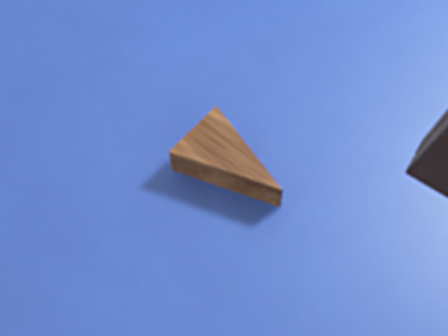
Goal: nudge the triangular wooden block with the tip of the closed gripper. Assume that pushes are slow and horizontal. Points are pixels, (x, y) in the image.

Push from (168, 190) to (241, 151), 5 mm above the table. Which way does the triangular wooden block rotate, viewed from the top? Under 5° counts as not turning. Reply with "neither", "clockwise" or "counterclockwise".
clockwise
